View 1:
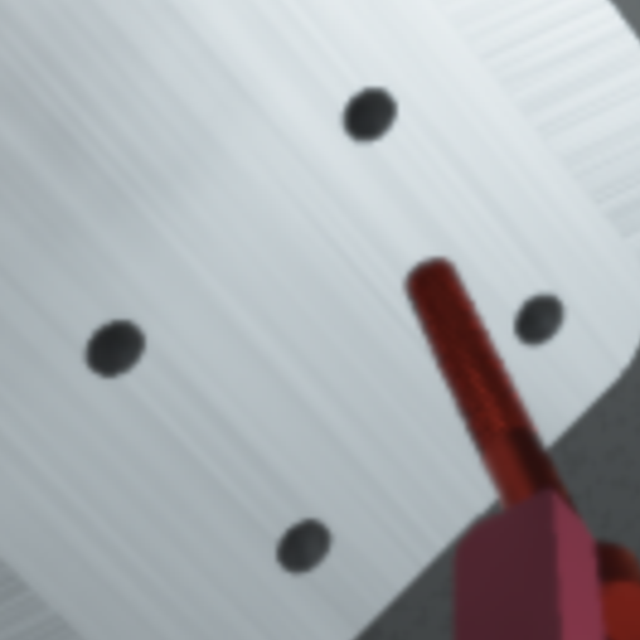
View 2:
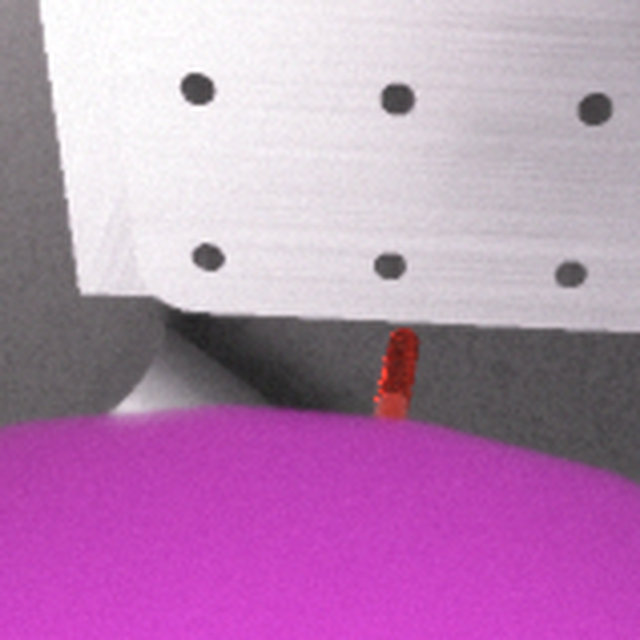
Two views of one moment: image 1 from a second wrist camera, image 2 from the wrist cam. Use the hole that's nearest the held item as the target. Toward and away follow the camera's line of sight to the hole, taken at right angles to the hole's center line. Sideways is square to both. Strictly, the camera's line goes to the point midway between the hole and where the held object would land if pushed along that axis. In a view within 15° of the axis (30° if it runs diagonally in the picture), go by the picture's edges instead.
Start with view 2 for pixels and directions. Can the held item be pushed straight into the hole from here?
Not yet. Tilt the held item's back end 4° to the right and 10° further from the camera, pivoting on its leading end. Shift the held item 2.2 mm to the left and 4.5 mm further from the camera. Then guide it straight in.
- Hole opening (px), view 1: (369, 115)
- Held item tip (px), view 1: (430, 279)
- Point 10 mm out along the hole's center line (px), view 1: (420, 170)
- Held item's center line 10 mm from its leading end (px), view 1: (477, 379)
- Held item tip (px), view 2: (404, 341)
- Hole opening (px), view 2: (390, 266)
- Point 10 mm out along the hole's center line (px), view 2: (388, 308)
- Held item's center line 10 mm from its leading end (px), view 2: (397, 379)
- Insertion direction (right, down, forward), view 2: [0.00, -0.67, 0.74]
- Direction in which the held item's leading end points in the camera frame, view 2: [0.07, -0.52, 0.85]
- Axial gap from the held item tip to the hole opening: 23.1 mm
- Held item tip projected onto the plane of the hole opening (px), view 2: (407, 239)
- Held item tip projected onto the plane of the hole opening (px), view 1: (310, 137)
